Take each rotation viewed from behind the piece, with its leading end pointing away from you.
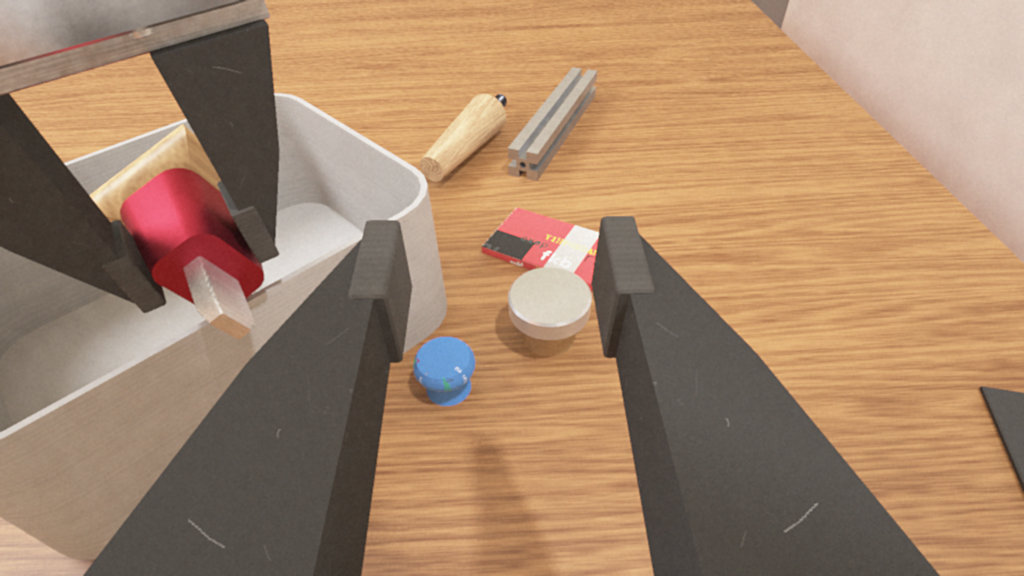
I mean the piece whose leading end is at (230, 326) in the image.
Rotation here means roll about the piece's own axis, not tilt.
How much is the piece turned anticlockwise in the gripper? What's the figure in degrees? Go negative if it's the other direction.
-19

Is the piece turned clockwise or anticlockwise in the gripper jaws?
clockwise
